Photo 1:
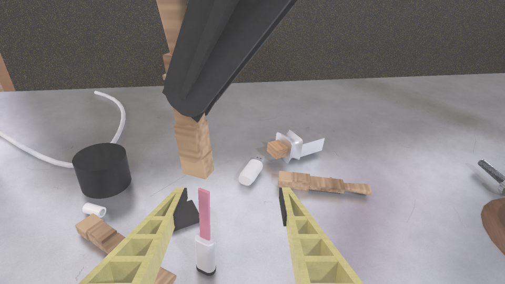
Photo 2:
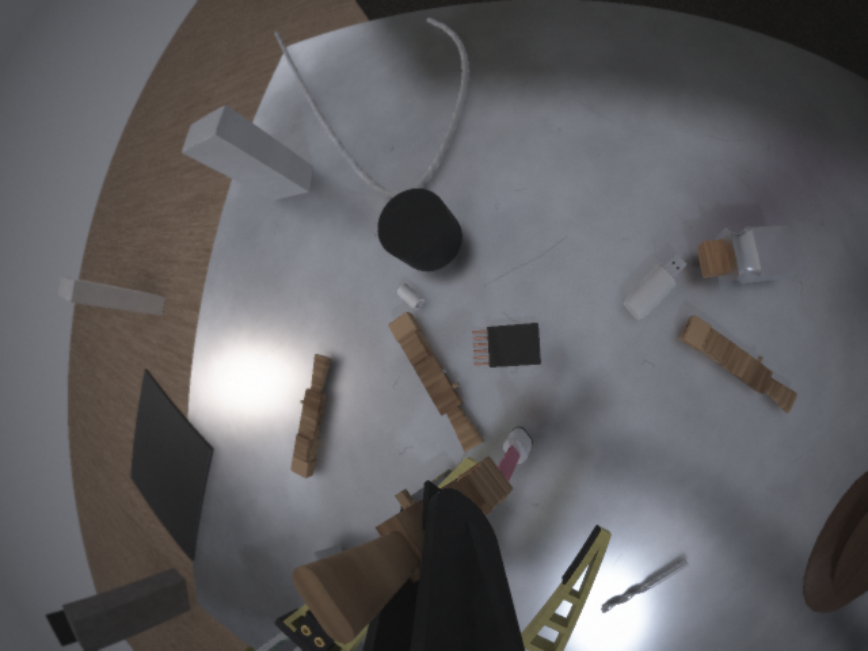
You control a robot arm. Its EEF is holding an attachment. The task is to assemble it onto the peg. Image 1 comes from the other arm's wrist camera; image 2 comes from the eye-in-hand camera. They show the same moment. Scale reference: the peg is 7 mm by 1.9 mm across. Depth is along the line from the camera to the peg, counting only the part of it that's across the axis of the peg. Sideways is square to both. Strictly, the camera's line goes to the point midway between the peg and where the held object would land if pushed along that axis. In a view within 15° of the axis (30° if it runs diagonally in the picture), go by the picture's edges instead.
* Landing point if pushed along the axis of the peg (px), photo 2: [497, 470]
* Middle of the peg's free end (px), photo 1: [203, 189]
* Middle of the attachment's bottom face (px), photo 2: [491, 479]

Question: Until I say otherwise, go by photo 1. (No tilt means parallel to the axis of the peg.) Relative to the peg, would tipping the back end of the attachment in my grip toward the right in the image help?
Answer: Yes

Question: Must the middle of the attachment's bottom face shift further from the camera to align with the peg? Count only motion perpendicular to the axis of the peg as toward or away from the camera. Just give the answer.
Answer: No

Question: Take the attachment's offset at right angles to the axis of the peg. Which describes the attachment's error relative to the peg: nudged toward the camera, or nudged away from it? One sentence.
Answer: It's nudged away from the camera.

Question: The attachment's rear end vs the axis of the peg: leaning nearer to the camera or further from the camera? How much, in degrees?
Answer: 2 deg further

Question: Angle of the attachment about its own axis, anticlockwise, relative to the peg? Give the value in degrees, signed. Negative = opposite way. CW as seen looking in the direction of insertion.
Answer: 1
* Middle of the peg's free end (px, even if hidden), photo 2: [501, 476]
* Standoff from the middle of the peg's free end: 11.2 mm
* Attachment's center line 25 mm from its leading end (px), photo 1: [191, 129]
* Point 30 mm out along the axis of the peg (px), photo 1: [202, 143]
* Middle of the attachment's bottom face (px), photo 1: [198, 171]
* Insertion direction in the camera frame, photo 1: [-0.07, 0.84, 0.54]

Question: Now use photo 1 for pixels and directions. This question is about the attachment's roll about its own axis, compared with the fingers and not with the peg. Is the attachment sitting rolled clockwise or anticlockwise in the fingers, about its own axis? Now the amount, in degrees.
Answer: 0 deg
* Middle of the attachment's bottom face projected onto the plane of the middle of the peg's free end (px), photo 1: [199, 188]
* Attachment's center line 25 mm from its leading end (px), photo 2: [466, 500]
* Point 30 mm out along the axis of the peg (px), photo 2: [484, 506]

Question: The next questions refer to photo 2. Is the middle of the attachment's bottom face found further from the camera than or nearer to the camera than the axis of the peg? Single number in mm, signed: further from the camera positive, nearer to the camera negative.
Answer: -1.2

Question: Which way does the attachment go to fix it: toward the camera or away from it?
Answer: Away from the camera, 1.2 mm.
